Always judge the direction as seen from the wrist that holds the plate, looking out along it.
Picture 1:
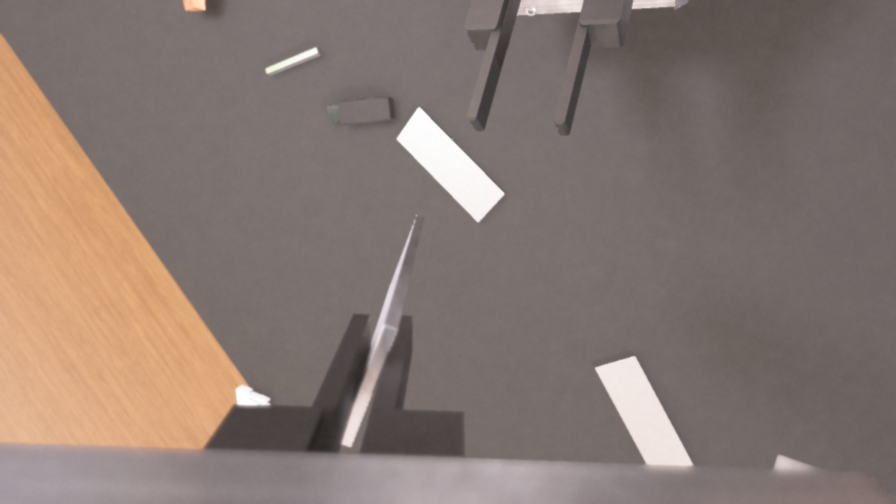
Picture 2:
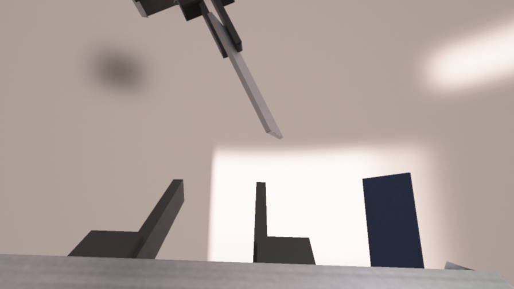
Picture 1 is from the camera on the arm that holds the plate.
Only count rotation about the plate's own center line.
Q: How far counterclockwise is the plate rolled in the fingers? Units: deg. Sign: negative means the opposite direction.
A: -20
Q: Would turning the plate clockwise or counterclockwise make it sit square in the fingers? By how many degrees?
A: Counterclockwise, 20°
